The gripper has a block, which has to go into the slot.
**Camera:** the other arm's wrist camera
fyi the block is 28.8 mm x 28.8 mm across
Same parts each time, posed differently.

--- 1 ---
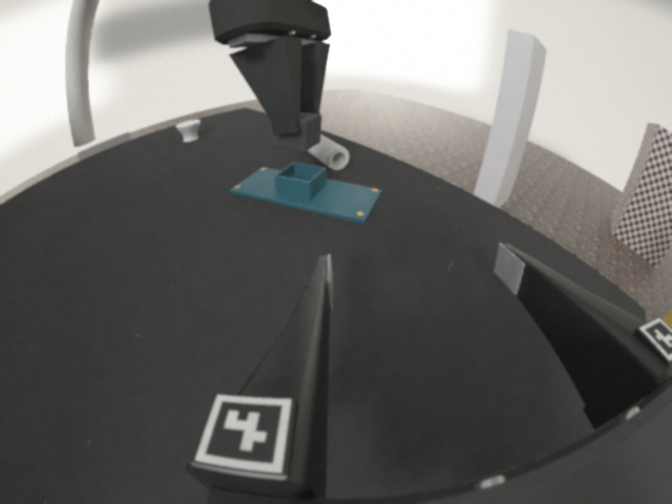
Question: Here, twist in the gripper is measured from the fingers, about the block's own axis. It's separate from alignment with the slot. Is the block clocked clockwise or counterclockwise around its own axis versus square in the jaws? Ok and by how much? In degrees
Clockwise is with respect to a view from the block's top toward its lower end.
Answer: 0.0°
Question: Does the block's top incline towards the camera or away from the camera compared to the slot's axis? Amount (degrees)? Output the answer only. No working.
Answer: 0.7° away
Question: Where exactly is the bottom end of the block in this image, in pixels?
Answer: (297, 144)
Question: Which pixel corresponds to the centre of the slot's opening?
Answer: (300, 171)

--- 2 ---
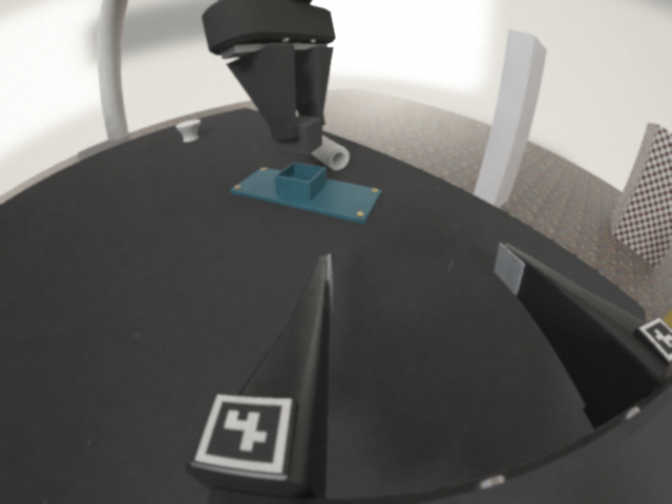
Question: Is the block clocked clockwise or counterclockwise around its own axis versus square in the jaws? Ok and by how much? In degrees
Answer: 7.8° counterclockwise
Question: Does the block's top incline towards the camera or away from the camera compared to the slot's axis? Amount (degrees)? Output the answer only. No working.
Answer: 0.0°
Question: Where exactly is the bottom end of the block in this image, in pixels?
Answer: (299, 148)
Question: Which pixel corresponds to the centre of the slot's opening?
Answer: (300, 171)

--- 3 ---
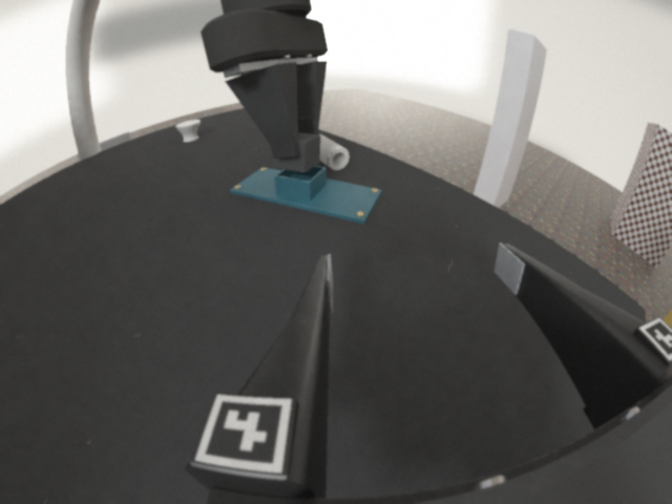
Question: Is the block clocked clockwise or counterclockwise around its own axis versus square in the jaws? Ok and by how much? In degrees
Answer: 0.0°
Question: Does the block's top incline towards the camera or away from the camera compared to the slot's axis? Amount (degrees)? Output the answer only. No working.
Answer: 3.4° away
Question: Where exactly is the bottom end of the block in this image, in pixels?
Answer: (297, 165)
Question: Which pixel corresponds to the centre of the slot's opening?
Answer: (300, 171)

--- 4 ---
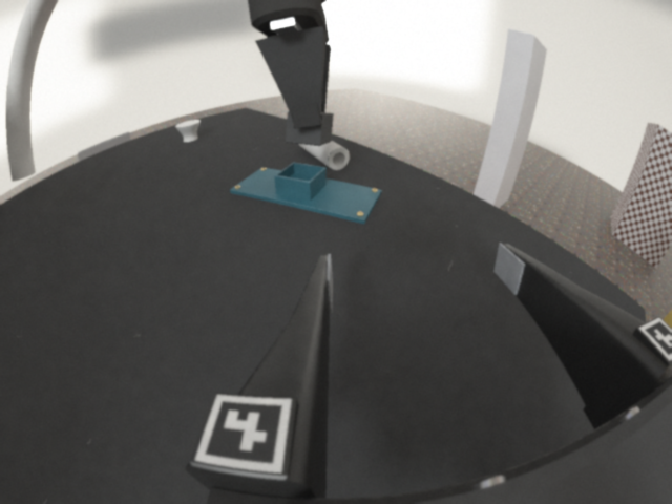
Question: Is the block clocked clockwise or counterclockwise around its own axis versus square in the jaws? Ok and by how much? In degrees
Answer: 13.5° clockwise
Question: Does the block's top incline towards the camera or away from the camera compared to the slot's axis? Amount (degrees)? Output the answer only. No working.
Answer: 9.1° away
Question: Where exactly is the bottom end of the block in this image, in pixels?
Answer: (309, 142)
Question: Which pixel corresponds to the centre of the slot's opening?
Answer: (300, 171)

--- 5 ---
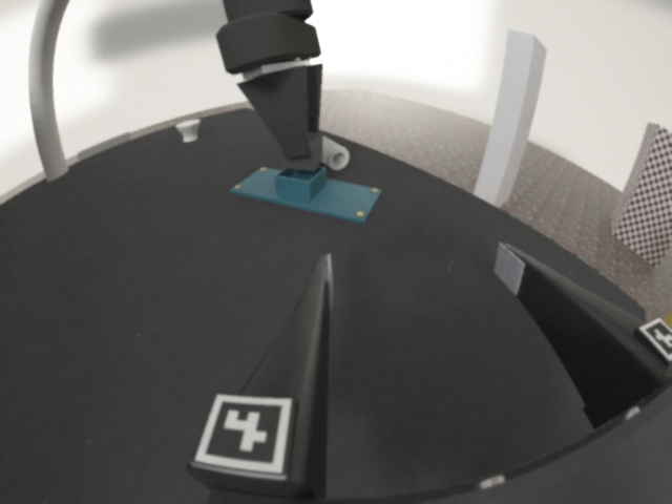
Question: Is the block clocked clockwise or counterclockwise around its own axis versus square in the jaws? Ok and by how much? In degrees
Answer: 0.0°
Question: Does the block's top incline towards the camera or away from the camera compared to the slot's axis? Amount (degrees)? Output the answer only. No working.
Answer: 0.0°
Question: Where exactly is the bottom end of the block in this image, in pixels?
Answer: (303, 163)
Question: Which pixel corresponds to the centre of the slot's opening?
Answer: (300, 171)

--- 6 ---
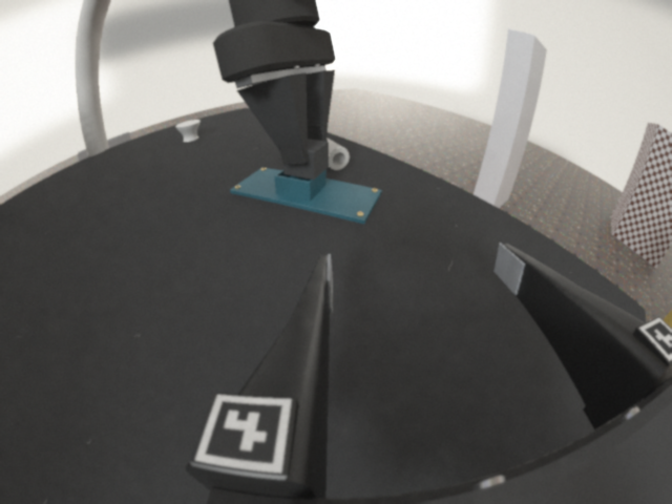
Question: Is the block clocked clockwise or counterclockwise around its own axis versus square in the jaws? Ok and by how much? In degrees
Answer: 0.0°
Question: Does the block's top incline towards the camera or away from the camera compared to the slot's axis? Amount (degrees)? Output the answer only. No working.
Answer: 0.0°
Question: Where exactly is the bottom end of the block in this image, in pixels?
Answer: (306, 171)
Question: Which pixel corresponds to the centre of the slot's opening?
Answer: (300, 171)

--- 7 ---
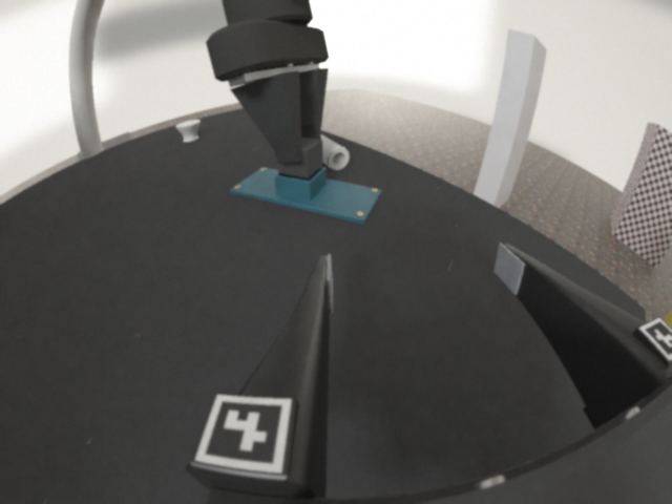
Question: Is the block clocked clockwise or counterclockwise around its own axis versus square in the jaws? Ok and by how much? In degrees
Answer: 0.0°
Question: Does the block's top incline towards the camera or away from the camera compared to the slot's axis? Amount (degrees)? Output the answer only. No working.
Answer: 0.0°
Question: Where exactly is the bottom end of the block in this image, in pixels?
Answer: (300, 169)
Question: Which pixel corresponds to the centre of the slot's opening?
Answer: (300, 171)

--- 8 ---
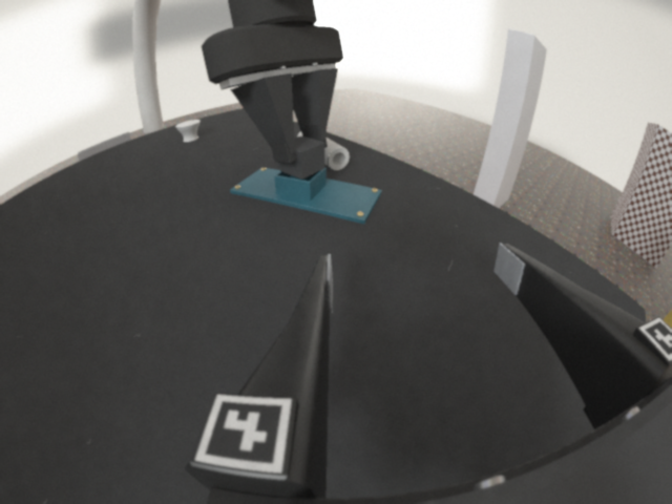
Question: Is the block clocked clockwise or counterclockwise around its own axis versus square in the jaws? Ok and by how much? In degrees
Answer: 0.0°
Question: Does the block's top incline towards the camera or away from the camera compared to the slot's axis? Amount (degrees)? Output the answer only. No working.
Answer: 1.8° towards
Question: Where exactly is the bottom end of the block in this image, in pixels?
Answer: (301, 169)
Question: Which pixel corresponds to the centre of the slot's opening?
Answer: (300, 171)
